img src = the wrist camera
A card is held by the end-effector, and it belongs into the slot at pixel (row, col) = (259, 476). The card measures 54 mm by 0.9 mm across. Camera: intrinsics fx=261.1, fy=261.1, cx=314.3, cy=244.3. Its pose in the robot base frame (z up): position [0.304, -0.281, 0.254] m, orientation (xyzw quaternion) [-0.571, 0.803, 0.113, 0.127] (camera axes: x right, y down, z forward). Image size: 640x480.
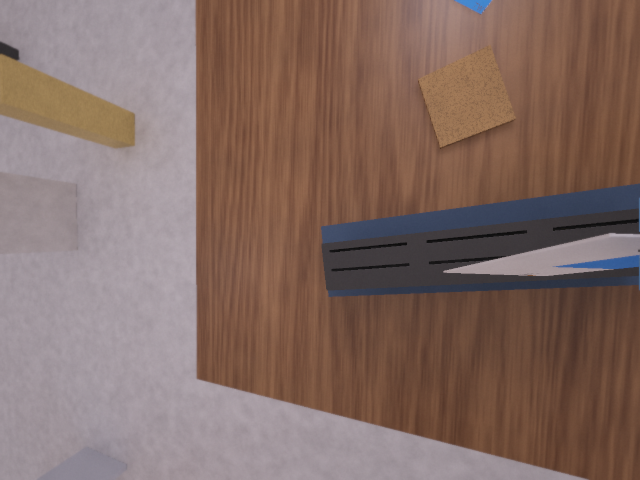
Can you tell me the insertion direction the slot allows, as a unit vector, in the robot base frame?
[0.00, 0.00, -1.00]
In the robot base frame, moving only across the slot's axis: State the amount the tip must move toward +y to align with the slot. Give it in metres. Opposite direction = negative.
0.0016
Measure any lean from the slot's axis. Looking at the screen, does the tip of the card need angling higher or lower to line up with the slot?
Higher
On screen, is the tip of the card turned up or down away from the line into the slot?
down
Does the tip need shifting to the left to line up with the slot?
Yes
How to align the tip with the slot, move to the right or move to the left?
Left
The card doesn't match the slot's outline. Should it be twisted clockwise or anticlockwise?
anticlockwise
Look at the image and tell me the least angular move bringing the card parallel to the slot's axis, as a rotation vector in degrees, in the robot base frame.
[-21, -7, 0]
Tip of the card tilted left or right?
Left
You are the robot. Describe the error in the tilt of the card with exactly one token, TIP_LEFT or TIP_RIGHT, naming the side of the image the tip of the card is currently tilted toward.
TIP_LEFT
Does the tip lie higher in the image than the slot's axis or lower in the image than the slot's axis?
Lower
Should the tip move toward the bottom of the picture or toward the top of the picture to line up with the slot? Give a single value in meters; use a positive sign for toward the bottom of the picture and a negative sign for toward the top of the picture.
-0.0058
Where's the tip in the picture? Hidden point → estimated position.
(493, 273)
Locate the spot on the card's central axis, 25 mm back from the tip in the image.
(528, 268)
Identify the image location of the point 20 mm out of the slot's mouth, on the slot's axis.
(485, 262)
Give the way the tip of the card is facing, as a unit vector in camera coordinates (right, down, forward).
[0.03, 0.20, 0.98]
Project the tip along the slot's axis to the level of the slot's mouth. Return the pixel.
(483, 269)
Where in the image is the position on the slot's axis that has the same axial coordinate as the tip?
(485, 262)
